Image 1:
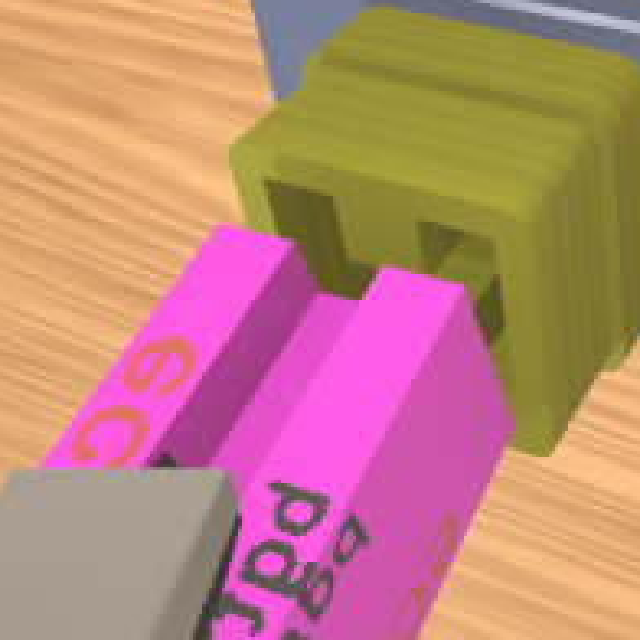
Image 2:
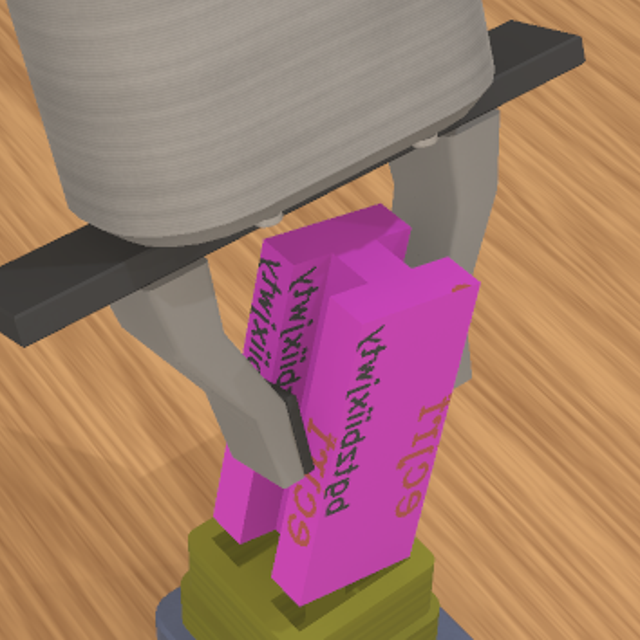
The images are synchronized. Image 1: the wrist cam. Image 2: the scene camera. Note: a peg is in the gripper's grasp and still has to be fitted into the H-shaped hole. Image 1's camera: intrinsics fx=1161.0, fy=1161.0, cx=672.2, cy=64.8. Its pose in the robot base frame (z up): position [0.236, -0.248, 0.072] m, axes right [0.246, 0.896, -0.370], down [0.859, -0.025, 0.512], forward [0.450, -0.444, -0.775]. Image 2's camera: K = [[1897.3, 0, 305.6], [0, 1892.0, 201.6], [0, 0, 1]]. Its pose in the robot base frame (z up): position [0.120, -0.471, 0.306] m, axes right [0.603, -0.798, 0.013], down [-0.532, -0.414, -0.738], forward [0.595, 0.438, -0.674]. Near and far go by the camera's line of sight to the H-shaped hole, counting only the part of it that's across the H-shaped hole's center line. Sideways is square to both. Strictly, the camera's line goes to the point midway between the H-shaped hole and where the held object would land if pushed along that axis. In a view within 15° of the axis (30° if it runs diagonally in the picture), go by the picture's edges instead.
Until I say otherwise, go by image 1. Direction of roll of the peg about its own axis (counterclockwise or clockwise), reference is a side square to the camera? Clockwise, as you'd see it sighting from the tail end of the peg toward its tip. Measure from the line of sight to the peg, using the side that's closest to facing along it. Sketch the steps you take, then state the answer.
Across its tip, its midline runs from [263, 299] to [491, 362]
Square to the camera, that would run from [257, 266] to [488, 391]
So it's rolled about 30° counterclockwise
Answer: counterclockwise
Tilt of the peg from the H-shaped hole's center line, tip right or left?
left
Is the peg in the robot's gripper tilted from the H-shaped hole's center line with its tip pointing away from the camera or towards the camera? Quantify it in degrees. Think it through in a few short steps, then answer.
If it were straight, the peg would be seen about 58° from end-on
It's seen about 67° from end-on
Its tail end leans 67 - 58 = 9° away from the camera, so its tip points towards the camera
Answer: towards, 9 deg
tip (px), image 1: [374, 329]
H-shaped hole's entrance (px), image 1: [394, 306]
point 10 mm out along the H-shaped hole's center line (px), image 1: [340, 370]
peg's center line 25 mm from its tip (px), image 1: [244, 551]
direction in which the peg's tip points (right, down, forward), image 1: [0.32, -0.69, 0.65]
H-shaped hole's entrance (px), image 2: [310, 548]
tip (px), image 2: [311, 536]
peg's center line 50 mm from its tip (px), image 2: [354, 338]
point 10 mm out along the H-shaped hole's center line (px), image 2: [311, 517]
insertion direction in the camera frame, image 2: [-0.01, 0.74, 0.67]
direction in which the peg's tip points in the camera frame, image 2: [-0.16, 0.83, 0.53]
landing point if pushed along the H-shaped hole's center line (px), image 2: [310, 548]
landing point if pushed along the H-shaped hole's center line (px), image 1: [393, 305]
